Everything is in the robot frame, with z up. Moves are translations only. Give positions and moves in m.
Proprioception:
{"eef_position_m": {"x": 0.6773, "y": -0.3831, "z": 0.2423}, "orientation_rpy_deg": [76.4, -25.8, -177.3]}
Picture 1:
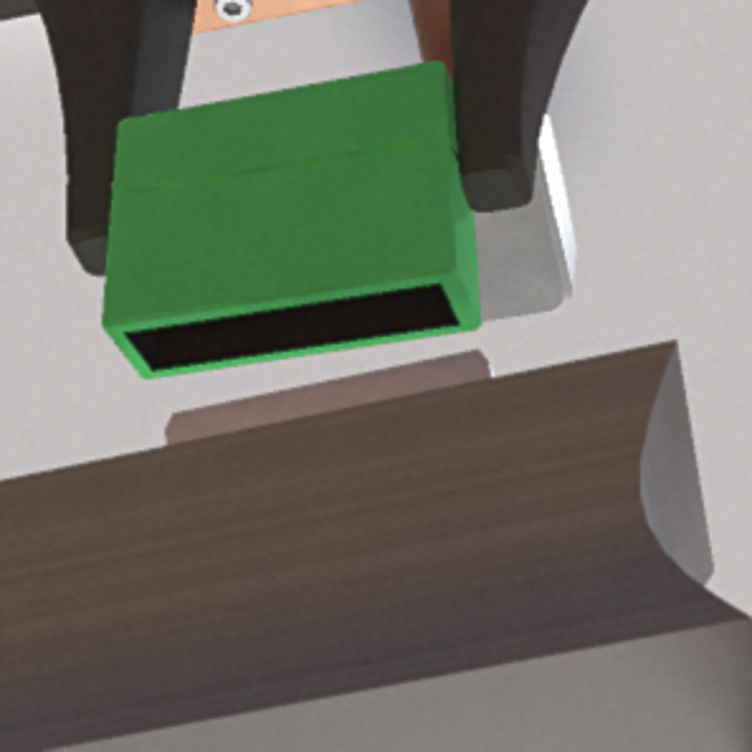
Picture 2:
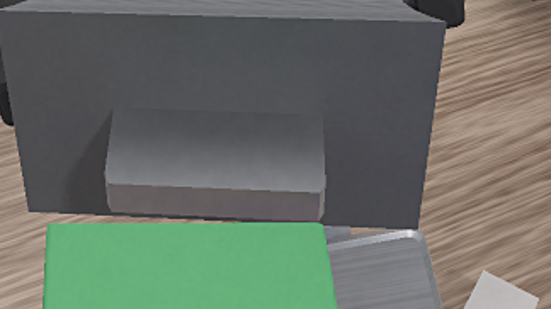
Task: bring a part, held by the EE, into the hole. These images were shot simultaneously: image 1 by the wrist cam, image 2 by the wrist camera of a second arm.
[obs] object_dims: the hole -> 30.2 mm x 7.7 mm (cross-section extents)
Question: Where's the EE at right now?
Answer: {"x": 0.6773, "y": -0.3831, "z": 0.2423}
